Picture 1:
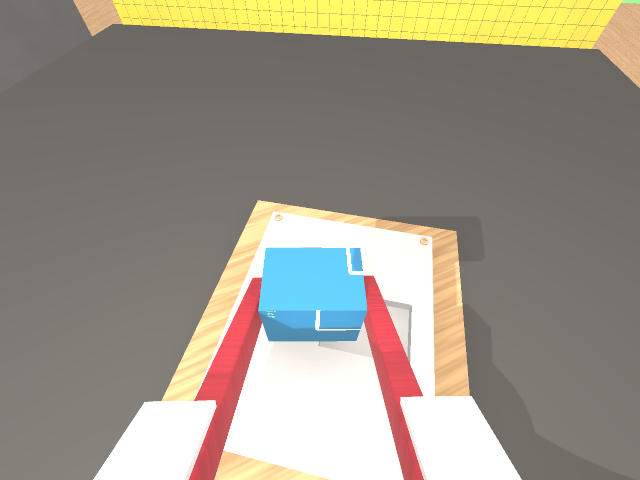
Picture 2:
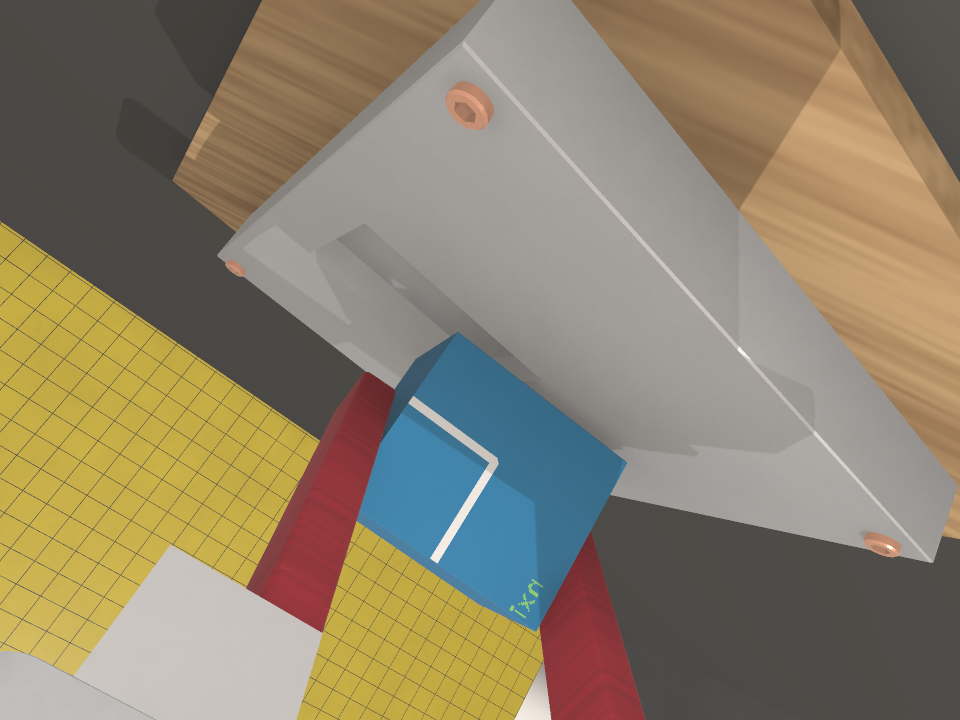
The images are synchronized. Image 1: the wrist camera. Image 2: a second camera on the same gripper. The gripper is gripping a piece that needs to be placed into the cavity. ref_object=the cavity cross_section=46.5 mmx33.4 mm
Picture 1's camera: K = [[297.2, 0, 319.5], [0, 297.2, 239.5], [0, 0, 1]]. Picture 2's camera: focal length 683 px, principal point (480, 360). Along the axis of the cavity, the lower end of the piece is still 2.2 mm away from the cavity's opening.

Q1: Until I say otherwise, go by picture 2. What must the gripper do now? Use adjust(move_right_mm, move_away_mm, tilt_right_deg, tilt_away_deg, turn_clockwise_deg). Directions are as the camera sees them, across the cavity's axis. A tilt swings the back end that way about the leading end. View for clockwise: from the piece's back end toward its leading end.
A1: adjust(-27.5, -12.0, 1, 1, 13)
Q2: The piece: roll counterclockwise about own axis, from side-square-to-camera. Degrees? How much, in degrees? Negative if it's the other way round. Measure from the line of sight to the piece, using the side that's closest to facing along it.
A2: -16
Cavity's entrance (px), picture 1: (367, 324)
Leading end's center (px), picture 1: (312, 312)
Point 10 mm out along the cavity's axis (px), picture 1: (369, 317)
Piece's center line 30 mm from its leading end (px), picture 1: (313, 285)
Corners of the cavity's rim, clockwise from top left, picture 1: (330, 289), (411, 304), (410, 365), (318, 345)
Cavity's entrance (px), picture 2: (420, 315)
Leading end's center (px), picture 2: (514, 407)
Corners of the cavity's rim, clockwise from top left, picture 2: (307, 254), (364, 223), (542, 381), (461, 381)
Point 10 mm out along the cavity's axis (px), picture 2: (394, 353)
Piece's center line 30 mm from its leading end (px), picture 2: (441, 523)
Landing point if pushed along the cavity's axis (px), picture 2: (519, 398)
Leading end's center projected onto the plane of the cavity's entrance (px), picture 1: (312, 313)
